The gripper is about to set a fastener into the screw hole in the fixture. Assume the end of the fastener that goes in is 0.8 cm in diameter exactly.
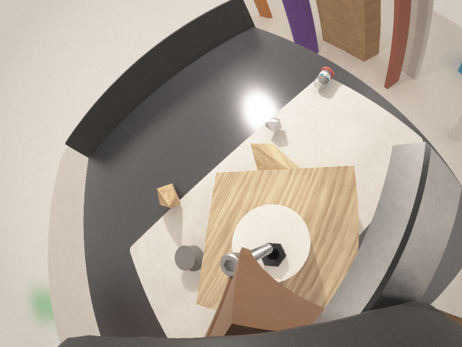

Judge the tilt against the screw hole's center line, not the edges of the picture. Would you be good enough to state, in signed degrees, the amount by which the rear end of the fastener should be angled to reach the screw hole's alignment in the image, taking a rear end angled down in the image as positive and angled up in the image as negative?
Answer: -11°

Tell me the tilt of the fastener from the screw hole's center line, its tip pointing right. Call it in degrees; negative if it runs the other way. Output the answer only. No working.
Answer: 9

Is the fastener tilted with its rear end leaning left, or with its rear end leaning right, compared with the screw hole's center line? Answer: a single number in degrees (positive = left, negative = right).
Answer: 9

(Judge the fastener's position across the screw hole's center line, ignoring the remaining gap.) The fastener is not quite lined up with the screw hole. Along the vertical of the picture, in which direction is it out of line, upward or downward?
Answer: Upward

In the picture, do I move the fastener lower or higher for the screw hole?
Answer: Move it lower in the picture.

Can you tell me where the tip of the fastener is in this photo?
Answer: (267, 248)

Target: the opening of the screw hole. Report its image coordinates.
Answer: (272, 254)

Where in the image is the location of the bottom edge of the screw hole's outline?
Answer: (272, 260)

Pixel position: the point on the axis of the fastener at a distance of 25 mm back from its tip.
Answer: (253, 255)

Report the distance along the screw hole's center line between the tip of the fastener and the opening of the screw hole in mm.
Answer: Hard to tell from nearly end-on: about 0 to 17 mm. A side view would help.

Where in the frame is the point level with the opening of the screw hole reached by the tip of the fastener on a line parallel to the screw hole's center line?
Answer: (271, 249)
